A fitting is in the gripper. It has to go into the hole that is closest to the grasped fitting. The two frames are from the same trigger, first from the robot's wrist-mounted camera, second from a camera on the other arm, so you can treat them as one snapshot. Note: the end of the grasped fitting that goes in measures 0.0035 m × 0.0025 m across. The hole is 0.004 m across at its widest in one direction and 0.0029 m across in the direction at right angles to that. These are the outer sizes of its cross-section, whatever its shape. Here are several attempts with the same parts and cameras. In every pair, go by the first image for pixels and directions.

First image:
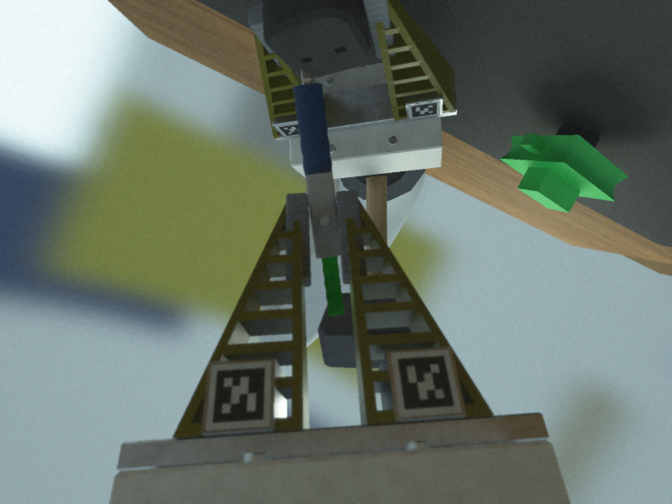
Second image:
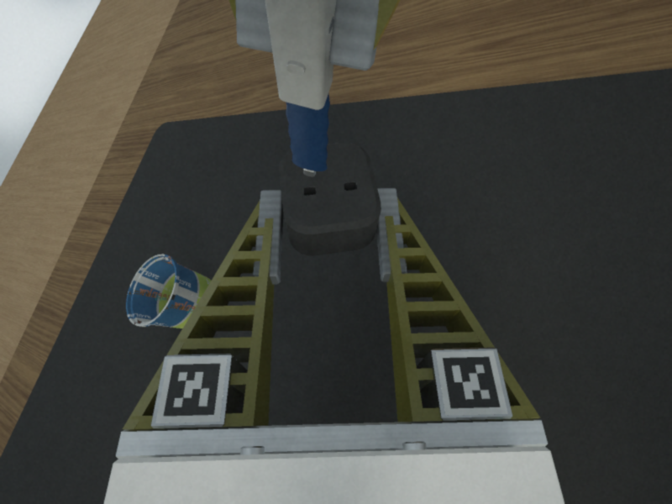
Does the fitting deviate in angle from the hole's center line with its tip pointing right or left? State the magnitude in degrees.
4° left

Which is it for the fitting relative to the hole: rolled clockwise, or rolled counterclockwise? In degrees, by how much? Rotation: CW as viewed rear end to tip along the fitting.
24° clockwise

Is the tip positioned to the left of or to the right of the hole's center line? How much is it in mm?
1 mm left

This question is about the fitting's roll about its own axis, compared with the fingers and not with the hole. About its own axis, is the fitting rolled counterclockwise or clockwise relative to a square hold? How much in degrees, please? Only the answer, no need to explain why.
0°

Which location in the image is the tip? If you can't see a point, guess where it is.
(305,68)

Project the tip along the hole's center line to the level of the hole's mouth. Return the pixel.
(304,55)

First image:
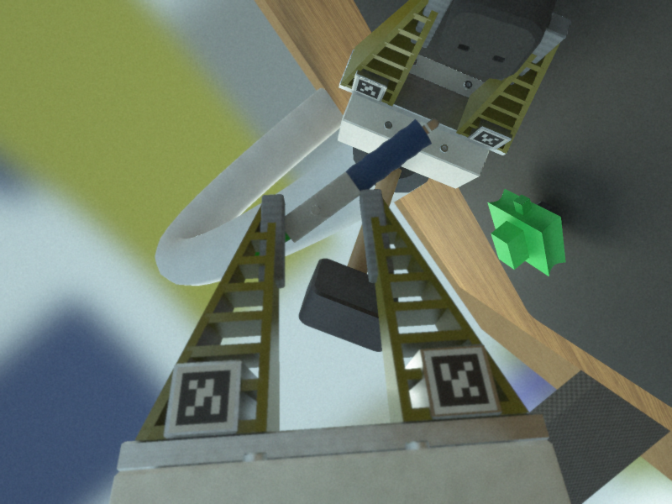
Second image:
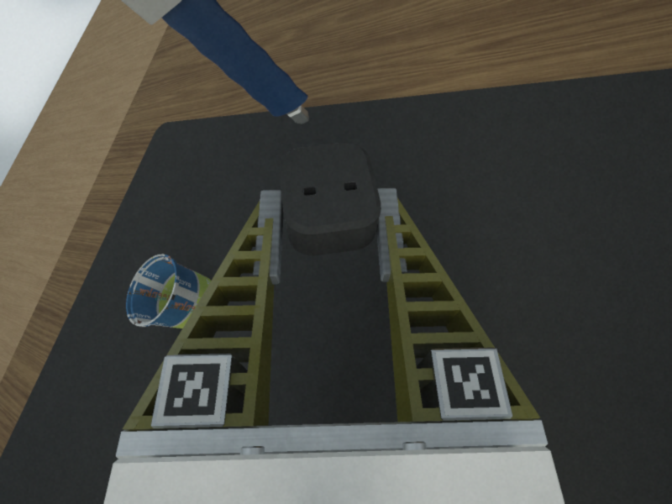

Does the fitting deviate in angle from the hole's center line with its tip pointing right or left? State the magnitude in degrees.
33° right

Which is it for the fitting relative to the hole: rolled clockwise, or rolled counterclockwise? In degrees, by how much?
10° clockwise

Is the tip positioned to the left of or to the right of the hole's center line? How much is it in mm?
0 mm

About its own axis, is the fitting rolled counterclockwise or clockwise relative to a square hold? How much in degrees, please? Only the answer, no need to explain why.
1° counterclockwise

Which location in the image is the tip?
(437,121)

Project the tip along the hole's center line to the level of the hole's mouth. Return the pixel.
(465,46)

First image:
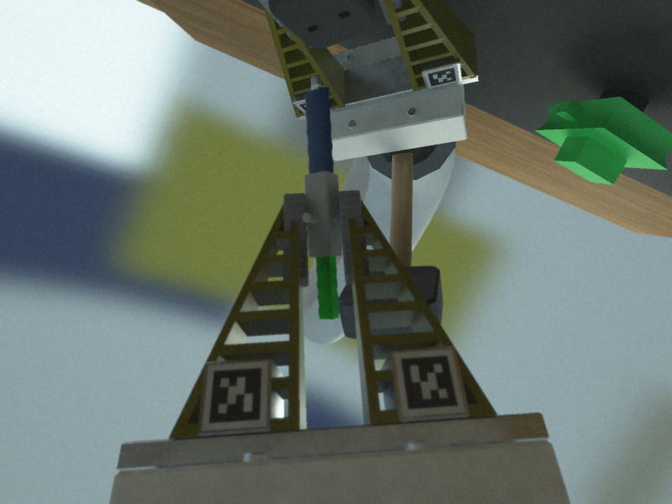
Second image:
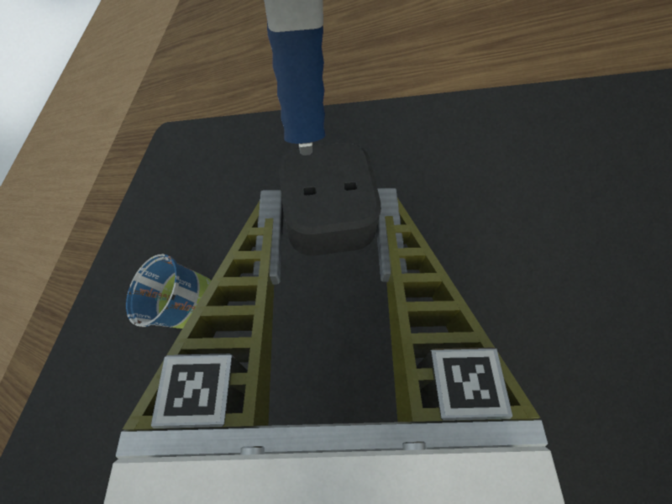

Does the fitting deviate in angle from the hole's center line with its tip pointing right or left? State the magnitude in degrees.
0°

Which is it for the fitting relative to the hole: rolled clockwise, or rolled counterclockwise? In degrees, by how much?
0°

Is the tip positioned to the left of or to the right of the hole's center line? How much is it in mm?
0 mm

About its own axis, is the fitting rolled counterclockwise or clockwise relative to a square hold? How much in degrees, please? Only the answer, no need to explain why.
31° counterclockwise

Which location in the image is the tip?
(315,75)

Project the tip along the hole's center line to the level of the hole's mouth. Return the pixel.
(313,28)
